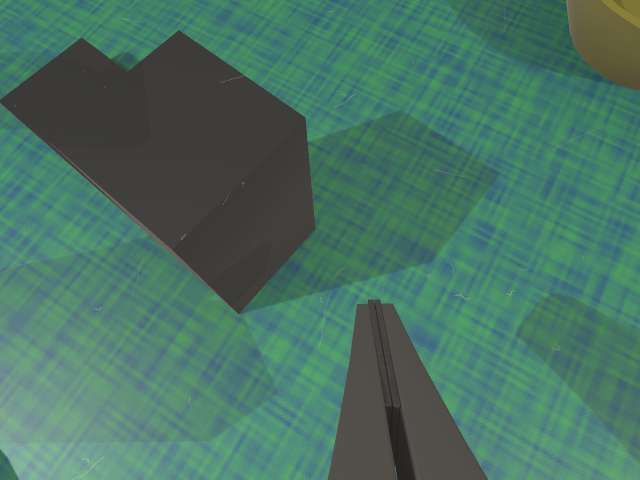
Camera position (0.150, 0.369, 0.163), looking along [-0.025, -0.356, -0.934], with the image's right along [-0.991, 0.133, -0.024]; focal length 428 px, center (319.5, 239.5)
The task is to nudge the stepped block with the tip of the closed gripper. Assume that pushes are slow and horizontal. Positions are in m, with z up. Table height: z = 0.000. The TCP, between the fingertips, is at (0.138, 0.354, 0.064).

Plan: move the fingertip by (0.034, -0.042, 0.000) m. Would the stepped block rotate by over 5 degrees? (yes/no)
no

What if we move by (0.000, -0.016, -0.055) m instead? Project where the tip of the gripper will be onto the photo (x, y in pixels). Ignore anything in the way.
(351, 309)

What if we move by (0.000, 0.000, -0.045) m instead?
(360, 349)

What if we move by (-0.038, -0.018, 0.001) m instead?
(513, 232)
